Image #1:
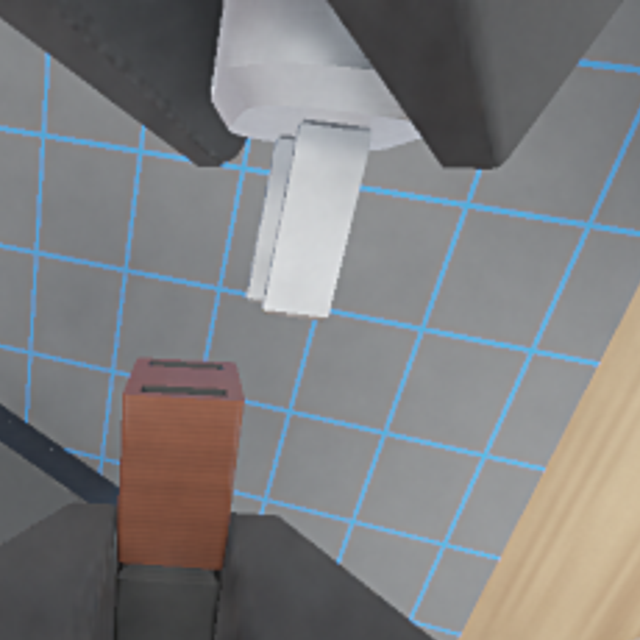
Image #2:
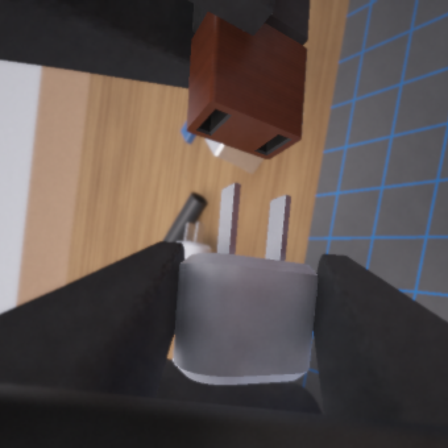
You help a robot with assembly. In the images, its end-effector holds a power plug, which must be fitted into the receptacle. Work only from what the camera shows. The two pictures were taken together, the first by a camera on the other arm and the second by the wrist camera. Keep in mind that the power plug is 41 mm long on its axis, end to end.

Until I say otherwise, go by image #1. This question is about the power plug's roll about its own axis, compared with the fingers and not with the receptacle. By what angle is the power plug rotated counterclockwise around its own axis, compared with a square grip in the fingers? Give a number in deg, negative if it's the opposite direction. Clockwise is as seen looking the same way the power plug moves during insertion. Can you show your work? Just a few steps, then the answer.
Across its leading end, its midline runs from (253, 306) to (312, 313)
Square in the fingers, that would run from (258, 308) to (305, 311)
So it's rolled about 29° clockwise
=> -29

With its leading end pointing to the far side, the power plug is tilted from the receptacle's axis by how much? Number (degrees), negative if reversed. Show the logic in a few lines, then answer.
If it were straight, the power plug would be seen about 84° from end-on
It's seen about 86° from end-on
Its back end leans 86 - 84 = 2° to the far side, so its leading end points to the near side
=> -2

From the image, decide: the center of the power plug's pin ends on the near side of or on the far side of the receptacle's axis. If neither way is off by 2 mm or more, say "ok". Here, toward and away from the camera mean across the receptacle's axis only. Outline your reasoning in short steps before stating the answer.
Image #1: leading end at (282, 310), receptacle at (185, 376)
Image #2: leading end at (257, 191), receptacle at (244, 134)
Let g be the gap along the axis, d the offset away from image #1's camera, and s the offset to the right in image #1
s ≈ 9.1 mm
In image #1 it looks 7.0 mm out along the axis: 0.98 g + 0.18 d - 0.01 s = 7.0
In image #2 it looks 3.6 mm across the axis (right is positive): 0.83 d - 0.55 s = 3.6
Solving: g = 5.3 mm, d = 10.4 mm
=> far side

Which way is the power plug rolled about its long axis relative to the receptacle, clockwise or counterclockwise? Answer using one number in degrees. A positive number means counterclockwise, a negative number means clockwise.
+4

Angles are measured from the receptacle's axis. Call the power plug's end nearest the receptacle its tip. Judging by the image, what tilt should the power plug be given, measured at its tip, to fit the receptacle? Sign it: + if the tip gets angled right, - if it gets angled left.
4°

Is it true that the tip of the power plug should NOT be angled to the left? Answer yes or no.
yes
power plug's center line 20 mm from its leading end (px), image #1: (335, 65)
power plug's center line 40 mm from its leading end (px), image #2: (241, 368)
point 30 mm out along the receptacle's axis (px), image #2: (234, 299)
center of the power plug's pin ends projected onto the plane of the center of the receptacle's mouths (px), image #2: (258, 167)
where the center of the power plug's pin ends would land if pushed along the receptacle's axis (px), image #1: (274, 363)
